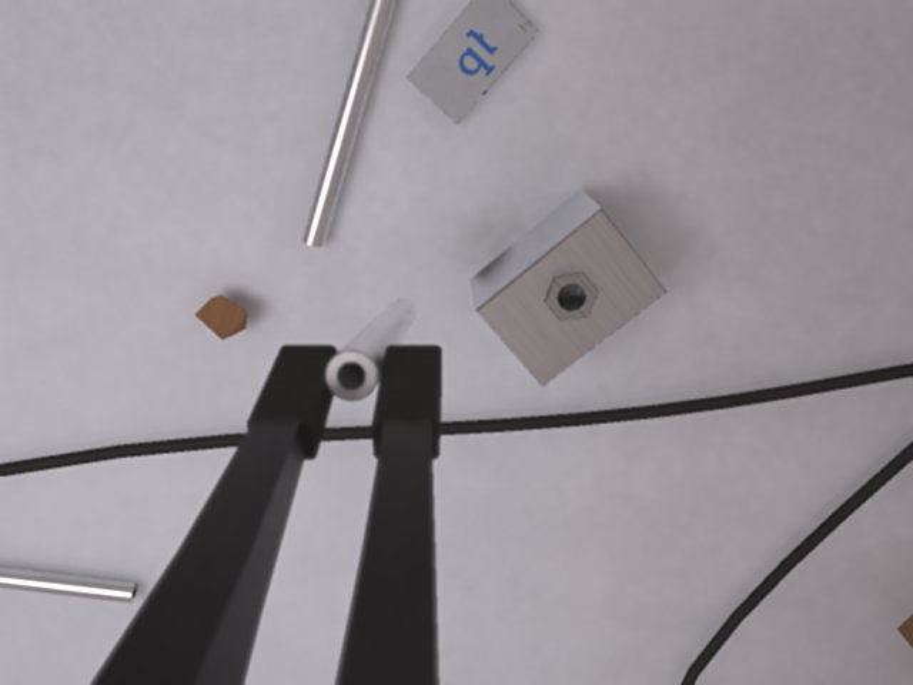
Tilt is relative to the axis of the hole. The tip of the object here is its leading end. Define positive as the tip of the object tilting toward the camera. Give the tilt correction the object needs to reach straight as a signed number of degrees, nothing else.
12

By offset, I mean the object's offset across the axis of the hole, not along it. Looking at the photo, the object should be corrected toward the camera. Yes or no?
No

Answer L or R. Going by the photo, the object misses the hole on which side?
L

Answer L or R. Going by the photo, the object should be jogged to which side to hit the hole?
R
